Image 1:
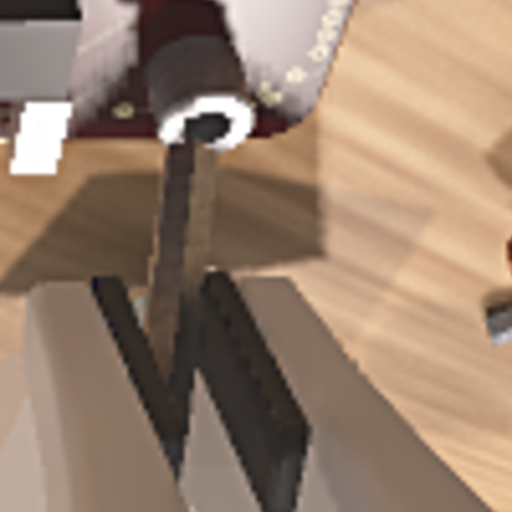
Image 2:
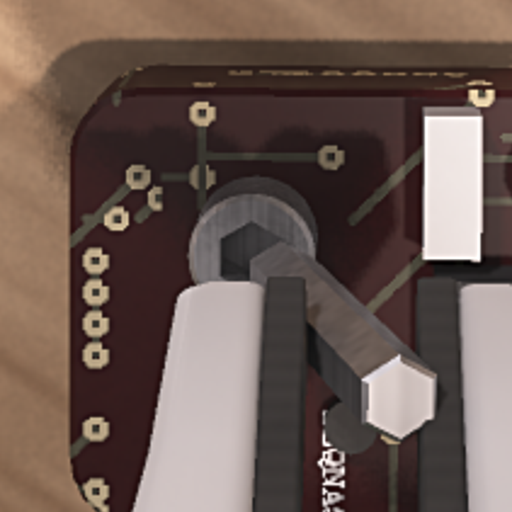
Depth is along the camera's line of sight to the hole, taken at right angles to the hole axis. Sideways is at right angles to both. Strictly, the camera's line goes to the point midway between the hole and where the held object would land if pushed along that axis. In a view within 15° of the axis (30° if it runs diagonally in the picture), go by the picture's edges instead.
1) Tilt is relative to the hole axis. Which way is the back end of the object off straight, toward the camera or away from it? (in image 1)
Toward the camera, by 5°.

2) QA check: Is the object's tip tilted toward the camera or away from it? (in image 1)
The tip is tilted 5° away from the camera.

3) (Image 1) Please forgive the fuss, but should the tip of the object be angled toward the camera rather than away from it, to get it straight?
Yes

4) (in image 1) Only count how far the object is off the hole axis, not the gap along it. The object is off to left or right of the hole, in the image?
Left

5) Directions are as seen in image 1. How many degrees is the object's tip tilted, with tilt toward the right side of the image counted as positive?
14°

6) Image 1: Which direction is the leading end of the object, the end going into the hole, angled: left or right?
right

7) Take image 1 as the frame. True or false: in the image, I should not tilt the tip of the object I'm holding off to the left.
False

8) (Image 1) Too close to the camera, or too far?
Too close.

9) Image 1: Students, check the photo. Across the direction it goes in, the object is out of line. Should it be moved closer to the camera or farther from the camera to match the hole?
Farther

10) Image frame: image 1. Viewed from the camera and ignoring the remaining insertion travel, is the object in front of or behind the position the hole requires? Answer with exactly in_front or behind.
in_front
